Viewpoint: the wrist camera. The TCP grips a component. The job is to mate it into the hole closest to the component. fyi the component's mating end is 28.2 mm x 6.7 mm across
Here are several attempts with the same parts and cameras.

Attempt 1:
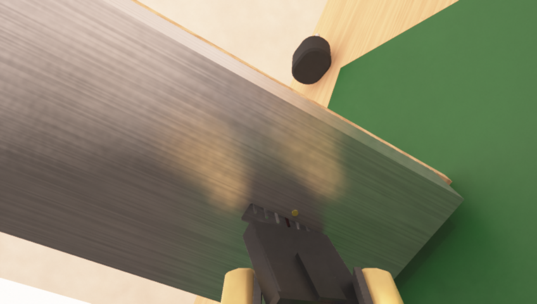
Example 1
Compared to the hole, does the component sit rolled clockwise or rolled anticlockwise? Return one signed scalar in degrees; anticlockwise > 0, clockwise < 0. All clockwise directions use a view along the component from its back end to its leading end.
5
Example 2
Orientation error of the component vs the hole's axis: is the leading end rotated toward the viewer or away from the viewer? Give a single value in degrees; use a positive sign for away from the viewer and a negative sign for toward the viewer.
-6
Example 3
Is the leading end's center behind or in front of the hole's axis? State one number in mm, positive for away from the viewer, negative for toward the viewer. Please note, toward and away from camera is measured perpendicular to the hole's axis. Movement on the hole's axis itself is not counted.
0.0
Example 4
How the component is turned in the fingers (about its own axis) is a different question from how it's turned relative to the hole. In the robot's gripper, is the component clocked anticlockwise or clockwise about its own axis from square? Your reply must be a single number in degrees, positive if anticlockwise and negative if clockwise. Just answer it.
-27

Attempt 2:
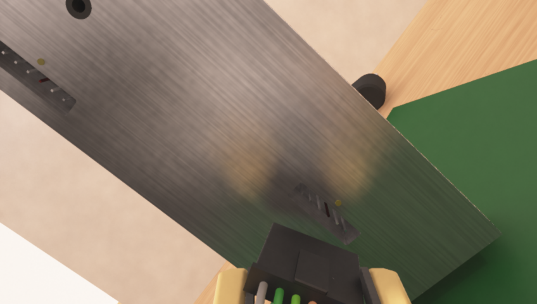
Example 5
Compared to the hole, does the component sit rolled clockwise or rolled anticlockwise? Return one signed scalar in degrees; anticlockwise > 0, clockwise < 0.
25
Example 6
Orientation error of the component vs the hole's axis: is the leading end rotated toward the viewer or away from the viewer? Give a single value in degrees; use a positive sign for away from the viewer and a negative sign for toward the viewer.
9
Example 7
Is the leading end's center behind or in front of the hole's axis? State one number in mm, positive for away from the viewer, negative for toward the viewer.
4.3
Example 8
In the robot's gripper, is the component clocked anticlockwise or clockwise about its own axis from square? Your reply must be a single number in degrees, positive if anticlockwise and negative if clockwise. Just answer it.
-18

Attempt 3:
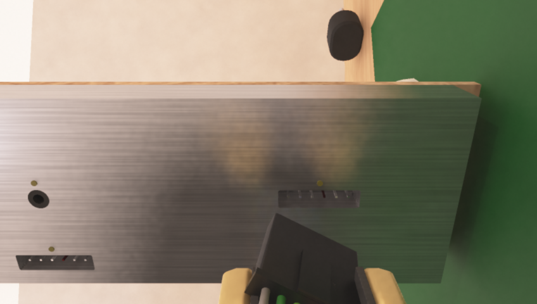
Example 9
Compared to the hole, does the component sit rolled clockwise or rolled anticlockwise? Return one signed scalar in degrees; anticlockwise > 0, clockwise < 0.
-24
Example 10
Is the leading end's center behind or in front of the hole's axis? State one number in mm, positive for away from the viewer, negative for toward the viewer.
4.1
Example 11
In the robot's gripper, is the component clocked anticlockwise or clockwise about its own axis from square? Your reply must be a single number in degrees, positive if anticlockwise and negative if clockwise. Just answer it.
-24

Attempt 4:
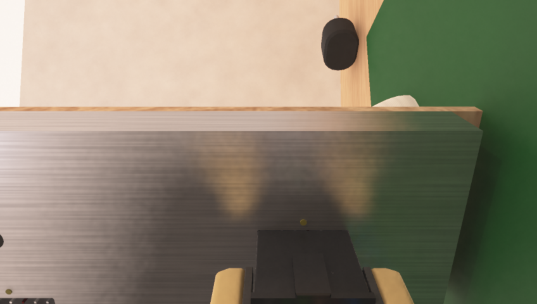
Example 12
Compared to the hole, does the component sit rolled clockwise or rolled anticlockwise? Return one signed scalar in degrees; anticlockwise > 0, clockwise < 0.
0
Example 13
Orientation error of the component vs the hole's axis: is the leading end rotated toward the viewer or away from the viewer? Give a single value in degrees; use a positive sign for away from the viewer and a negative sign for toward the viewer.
0
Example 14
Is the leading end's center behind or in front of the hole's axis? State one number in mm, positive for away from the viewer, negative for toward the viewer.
0.0
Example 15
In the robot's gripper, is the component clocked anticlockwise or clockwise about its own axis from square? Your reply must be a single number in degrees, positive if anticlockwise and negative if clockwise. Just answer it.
0

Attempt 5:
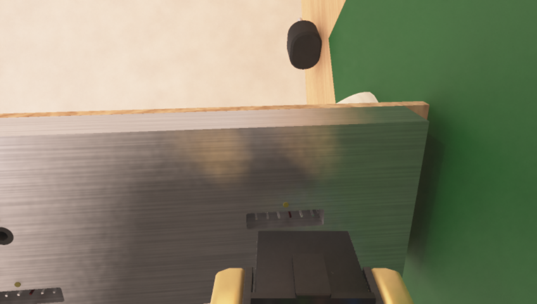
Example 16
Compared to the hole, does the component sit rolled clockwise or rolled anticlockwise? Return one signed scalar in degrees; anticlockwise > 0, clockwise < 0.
0
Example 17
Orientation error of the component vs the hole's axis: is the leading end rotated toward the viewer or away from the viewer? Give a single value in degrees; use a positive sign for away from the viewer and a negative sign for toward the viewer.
2
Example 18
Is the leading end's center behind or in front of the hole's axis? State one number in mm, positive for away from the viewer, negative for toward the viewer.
-4.1
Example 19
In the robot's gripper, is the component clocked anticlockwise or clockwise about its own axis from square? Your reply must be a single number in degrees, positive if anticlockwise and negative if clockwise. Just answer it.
0

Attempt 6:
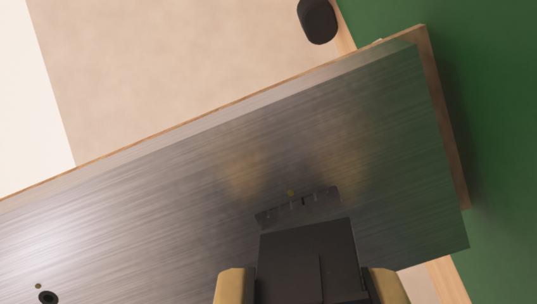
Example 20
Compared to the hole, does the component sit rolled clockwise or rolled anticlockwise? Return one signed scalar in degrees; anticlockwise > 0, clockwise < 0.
-5
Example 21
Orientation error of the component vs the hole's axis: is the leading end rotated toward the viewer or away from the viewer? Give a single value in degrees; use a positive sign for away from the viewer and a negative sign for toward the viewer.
-10
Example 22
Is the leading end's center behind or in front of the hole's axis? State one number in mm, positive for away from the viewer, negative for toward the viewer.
4.0
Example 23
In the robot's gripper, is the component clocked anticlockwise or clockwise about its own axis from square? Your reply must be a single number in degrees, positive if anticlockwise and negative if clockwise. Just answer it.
18

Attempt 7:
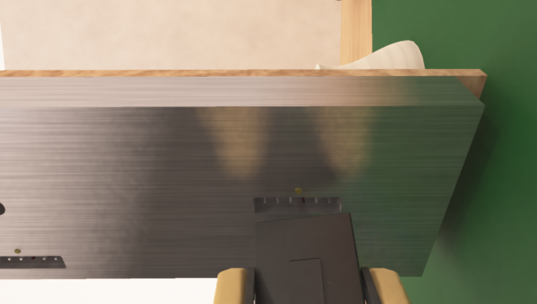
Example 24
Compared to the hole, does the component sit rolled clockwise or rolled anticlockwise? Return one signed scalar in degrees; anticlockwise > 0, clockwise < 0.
12
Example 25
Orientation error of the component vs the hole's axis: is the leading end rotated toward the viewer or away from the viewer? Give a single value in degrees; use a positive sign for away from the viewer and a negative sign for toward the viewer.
-20
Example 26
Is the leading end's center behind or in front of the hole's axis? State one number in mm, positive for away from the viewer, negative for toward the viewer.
-1.9
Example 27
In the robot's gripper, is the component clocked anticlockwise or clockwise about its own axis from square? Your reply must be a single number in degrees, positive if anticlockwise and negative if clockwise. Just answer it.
12

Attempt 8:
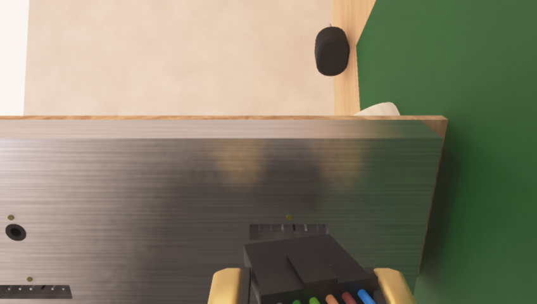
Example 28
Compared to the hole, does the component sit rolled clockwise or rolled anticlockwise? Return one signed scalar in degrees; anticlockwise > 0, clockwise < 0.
0
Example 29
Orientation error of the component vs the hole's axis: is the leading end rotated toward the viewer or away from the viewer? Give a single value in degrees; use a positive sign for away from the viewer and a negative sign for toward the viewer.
10
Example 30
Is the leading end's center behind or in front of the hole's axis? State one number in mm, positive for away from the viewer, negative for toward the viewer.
-4.6
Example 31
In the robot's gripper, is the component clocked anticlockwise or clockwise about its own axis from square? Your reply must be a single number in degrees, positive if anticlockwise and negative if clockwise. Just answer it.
1
